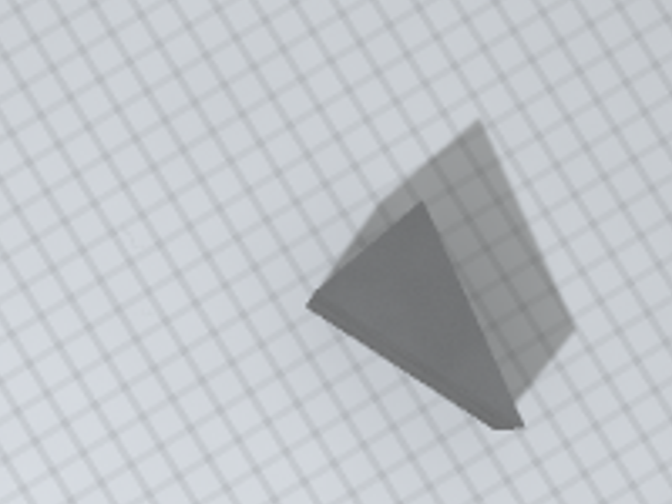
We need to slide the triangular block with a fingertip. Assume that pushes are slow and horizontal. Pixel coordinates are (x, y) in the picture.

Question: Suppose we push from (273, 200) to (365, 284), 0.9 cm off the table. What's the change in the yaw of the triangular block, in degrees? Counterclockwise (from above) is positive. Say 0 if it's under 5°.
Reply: 0
